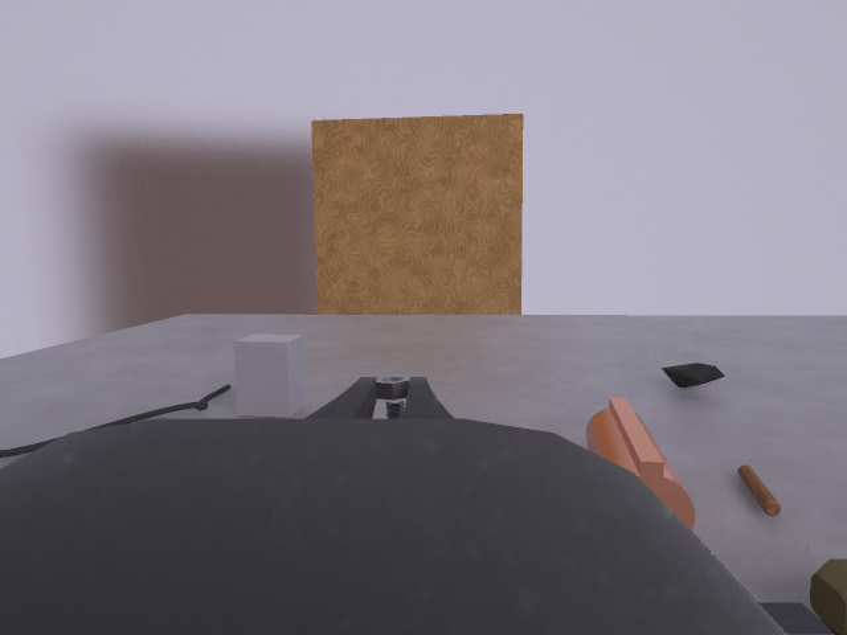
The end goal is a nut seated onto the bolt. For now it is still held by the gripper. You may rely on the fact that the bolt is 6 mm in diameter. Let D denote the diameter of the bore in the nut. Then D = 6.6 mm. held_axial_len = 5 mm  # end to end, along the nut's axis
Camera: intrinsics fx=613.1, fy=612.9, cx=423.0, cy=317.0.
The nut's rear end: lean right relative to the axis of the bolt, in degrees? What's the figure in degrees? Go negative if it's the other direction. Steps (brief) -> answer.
Leading end at (393, 396)
10 mm back along its center line: (391, 362)
If it were straight, that would be at (392, 362)
The difference has a component of 1.3 px left
At about 3.42 px/mm, that's 1.3 / 3.42 = 0.4 mm
Its rear end leans asin(0.4 / 10) = 2° that way, so its leading end points right
Answer: -2
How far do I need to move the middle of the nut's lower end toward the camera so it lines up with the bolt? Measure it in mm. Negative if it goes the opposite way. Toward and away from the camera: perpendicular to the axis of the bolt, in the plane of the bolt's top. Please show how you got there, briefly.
Leading end at (393, 396), bolt at (394, 399)
Gap along the axis ≈ 2.0 mm
Pushed straight on, it lands at (393, 402)
Its miss has a component of 2.8 px toward the camera
Scale that way ≈ 0.87 px/mm
Offset = 2.8 / 0.87 = 3.2 mm
Answer: -3.2
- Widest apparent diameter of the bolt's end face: 19 px
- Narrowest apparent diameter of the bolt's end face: 5 px
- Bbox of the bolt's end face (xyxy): [385, 397, 404, 402]
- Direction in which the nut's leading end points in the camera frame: [0.05, 0.99, 0.12]
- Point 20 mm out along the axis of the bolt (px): (393, 334)
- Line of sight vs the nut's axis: 76 deg
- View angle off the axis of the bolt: 75 deg
